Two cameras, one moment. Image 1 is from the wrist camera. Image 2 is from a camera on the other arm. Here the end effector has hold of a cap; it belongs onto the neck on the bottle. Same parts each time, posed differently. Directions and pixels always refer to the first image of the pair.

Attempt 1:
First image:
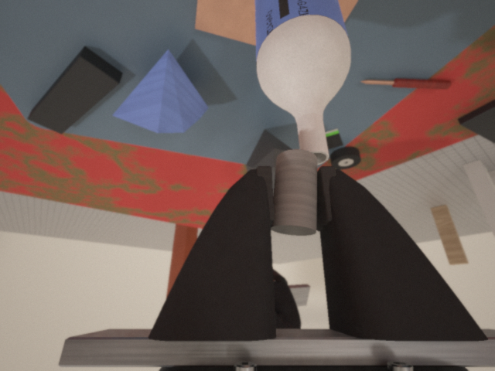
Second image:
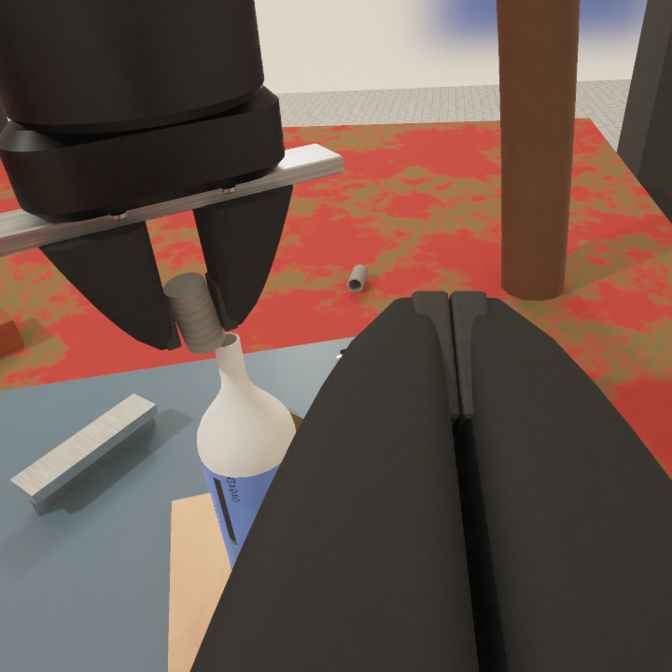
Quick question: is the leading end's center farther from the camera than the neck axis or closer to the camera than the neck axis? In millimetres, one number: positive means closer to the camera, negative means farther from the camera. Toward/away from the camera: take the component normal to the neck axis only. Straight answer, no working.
3.5
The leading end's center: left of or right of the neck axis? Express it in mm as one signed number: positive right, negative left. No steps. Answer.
-6.6

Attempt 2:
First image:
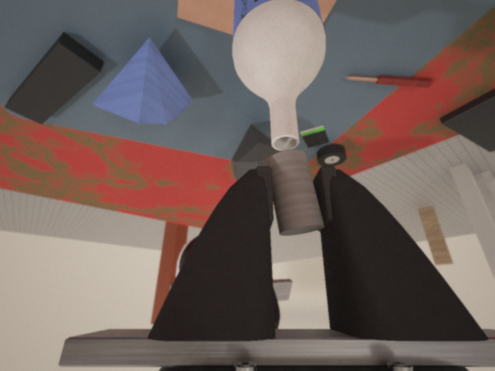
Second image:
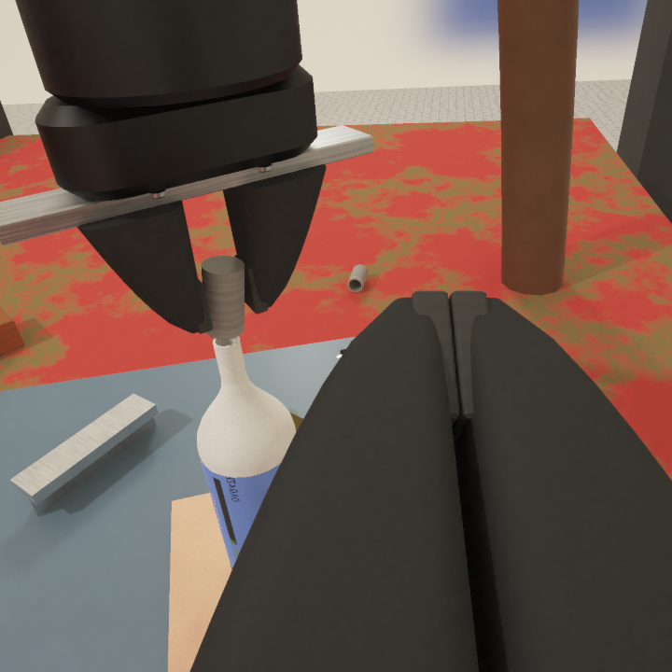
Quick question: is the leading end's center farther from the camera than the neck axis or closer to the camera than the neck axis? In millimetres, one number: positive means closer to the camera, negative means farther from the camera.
-1.6
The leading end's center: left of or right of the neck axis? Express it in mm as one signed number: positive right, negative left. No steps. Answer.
-0.4

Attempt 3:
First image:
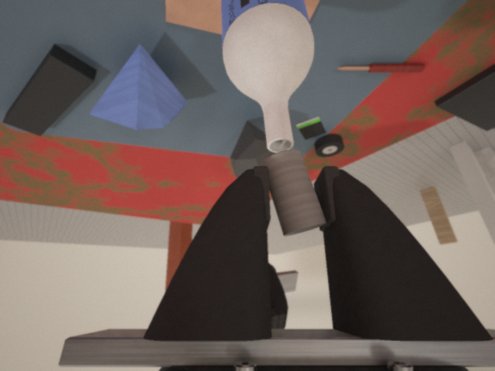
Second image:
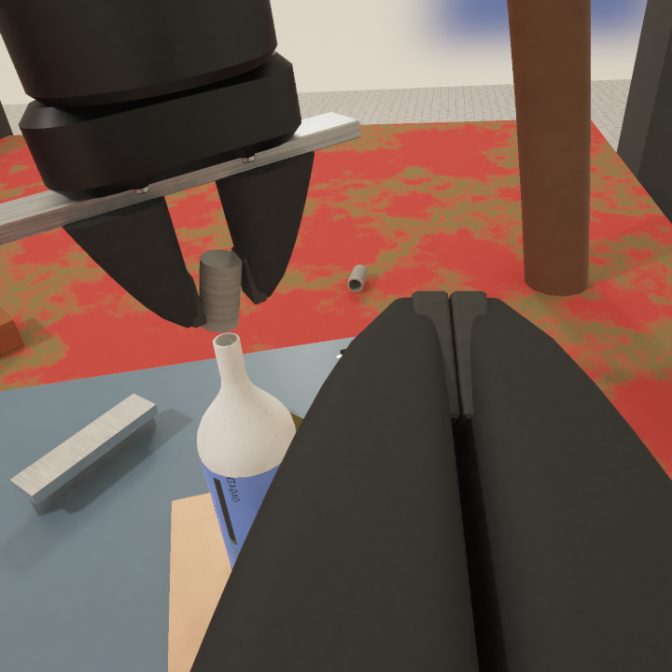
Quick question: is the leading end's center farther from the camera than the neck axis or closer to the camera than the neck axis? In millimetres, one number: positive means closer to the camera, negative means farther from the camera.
2.2
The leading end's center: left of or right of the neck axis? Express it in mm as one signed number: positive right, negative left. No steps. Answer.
-0.4
